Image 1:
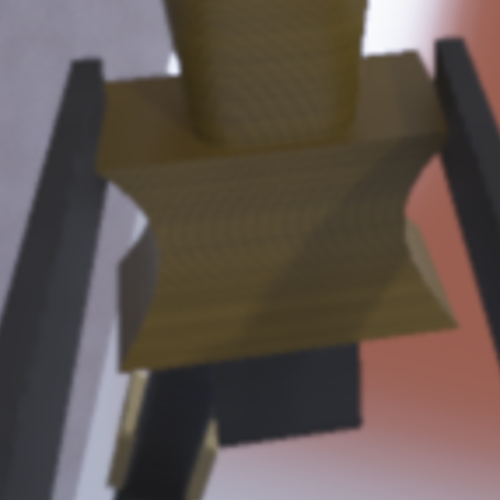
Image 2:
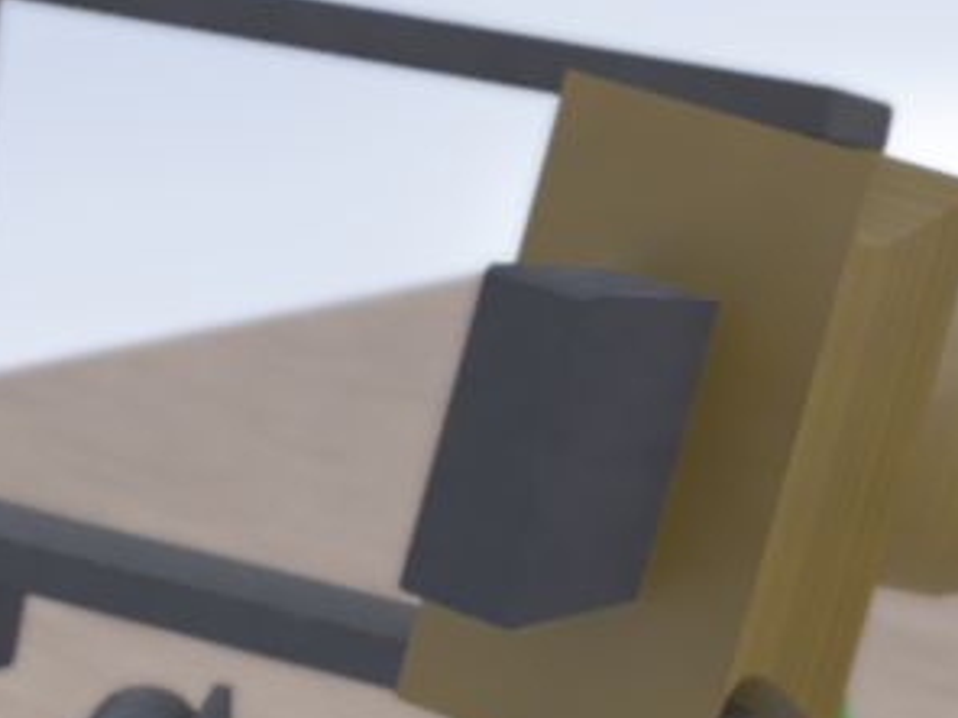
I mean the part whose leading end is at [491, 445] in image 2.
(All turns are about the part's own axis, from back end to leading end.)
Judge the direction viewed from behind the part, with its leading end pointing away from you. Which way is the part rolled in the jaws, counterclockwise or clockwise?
Counterclockwise
